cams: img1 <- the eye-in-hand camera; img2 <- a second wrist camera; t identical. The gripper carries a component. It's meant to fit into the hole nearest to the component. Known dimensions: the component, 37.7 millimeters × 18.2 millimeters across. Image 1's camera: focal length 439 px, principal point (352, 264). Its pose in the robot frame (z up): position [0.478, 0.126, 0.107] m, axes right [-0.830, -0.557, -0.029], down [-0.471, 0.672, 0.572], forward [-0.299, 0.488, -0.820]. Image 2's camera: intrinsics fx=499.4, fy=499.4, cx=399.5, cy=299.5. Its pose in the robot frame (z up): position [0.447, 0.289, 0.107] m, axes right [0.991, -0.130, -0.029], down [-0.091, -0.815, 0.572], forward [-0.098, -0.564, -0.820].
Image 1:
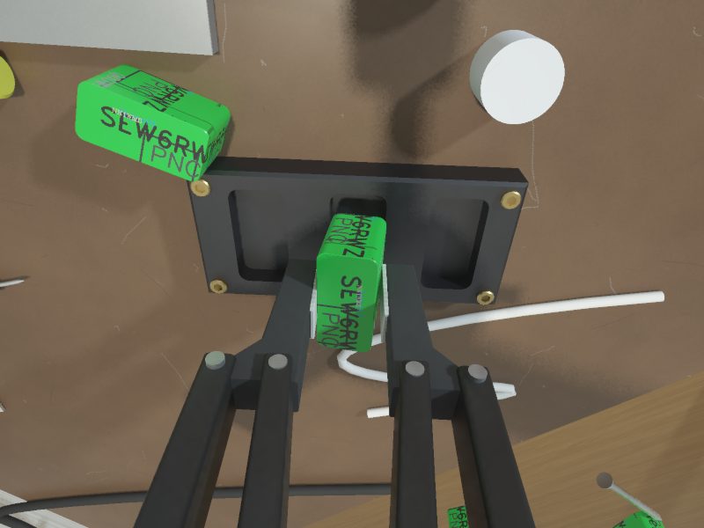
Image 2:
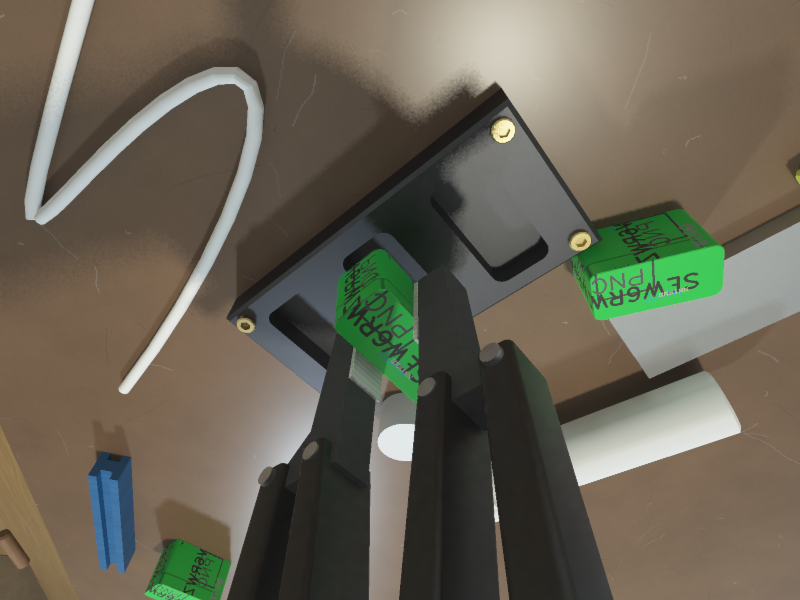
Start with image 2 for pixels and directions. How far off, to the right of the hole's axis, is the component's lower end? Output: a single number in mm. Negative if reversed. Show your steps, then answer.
Leading end at (396, 303), hole at (400, 287)
Gap along the axis ≈ 10.6 mm
Pushed straight in, it lands at (397, 285)
Its miss has a component of 3.3 px left
Scale that way ≈ 3.01 px/mm
Offset = 3.3 / 3.01 = 1.1 mm
=> -1.1
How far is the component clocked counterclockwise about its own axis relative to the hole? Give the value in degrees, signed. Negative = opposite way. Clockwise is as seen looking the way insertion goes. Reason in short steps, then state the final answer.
Across its leading end, its midline runs from (374, 320) to (419, 287)
Matched to the hole, that would run from (374, 320) to (419, 286)
So it's rolled about 1° clockwise
=> -1
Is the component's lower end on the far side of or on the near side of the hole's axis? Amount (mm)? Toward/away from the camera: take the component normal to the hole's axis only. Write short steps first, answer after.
Image 2: leading end at (396, 303), hole at (400, 287)
Image 1: leading end at (356, 261), hole at (356, 242)
Let g be the gap along the axis, d the offset away from image 2's camera, and s the offset to the right in image 2
s ≈ -1.1 mm
In image 2 it looks 5.3 mm out along the axis: 0.55 g + 0.83 d = 5.3
In image 1 it looks 6.6 mm out along the axis: 0.53 g - 0.62 d - 0.57 s = 6.6
Solving: g = 10.6 mm, d = -0.6 mm
=> 0.6 mm to the near side
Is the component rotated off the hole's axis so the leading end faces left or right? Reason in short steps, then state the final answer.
Leading end at (396, 303)
20 mm back along its center line: (400, 340)
If it were straight, that would be at (394, 345)
The difference has a component of 6.6 px right
At about 3.57 px/mm, that's 6.6 / 3.57 = 1.8 mm
Its tail end leans asin(1.8 / 20) = 5° that way, so its leading end points left
=> Left
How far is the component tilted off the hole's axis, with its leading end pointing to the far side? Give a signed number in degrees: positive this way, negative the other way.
5
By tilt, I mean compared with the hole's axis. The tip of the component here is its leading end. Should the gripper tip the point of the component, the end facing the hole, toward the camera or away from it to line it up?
Toward the camera
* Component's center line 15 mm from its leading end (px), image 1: (350, 287)
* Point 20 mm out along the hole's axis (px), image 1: (355, 274)
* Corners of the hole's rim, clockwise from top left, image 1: (329, 193), (387, 195), (380, 286), (329, 284)
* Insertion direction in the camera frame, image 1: [0.03, -0.57, 0.82]
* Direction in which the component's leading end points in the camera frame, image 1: [0.15, -0.56, 0.81]
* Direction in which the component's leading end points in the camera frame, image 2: [-0.07, -0.50, 0.86]
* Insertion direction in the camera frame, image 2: [0.03, -0.57, 0.82]
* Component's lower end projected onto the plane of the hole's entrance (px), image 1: (357, 245)
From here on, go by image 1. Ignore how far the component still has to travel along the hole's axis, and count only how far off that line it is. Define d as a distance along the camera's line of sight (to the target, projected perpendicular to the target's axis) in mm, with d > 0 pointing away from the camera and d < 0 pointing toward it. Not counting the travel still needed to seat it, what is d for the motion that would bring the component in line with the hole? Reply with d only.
-1.2
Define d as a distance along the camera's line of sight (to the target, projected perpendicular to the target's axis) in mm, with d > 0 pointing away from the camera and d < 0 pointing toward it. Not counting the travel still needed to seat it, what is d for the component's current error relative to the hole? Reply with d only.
1.2
